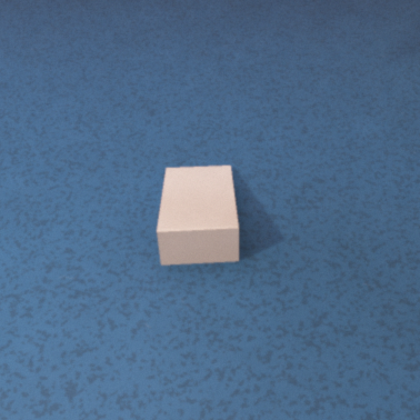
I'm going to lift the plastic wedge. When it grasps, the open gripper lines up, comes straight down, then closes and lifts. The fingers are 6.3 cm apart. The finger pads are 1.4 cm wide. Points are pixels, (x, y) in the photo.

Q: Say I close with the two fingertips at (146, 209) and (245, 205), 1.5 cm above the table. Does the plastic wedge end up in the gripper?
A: Yes
